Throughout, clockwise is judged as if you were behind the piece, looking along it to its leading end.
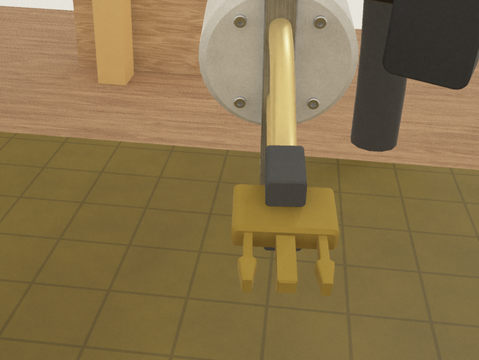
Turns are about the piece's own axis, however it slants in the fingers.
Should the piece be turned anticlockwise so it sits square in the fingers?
No
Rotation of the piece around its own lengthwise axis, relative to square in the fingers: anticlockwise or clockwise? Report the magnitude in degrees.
Anticlockwise, 2°
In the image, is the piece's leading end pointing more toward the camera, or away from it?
Toward
